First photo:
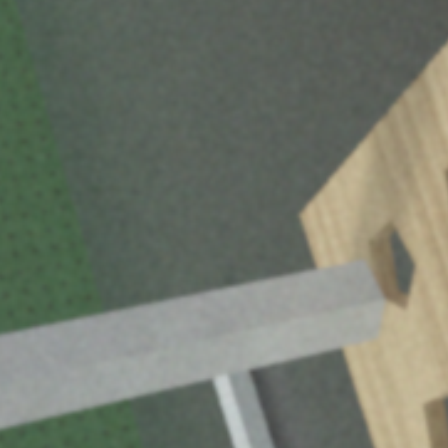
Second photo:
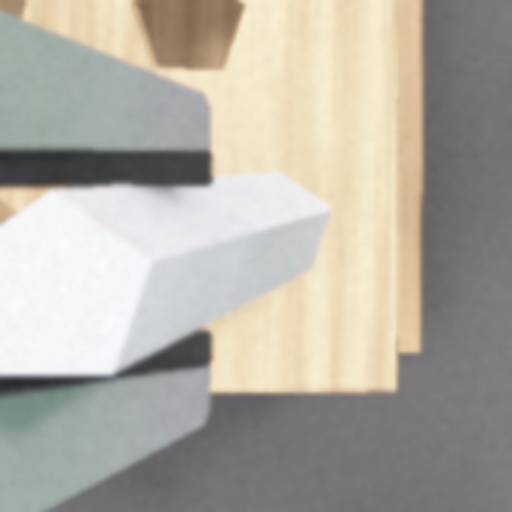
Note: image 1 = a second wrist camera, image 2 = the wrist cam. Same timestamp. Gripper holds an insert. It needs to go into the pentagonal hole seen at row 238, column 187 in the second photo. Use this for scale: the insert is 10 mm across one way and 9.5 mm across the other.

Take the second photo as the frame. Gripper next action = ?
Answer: Shift the insert 8.7 mm to the left and 1.1 mm toward the bottom of the picture. Then slide it straight in.
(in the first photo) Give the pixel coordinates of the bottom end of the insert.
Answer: (365, 299)
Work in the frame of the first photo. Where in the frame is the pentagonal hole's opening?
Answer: (391, 266)
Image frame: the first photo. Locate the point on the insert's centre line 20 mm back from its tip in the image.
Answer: (216, 332)
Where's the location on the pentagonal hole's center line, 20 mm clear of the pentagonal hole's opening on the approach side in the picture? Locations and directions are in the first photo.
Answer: (234, 299)
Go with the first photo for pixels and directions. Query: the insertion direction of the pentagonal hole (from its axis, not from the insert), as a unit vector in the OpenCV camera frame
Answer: [0.92, -0.22, 0.33]
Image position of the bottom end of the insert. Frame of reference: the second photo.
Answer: (280, 225)
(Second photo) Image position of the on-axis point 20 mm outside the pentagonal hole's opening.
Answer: (141, 249)
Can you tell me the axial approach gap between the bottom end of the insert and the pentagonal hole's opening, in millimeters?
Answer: 0.2
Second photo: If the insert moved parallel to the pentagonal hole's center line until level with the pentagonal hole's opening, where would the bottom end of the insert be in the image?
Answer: (280, 225)
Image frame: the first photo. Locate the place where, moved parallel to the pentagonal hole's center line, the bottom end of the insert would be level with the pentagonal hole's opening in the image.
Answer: (366, 299)
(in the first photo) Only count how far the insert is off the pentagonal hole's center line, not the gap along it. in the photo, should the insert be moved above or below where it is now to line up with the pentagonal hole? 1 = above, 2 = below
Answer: 1
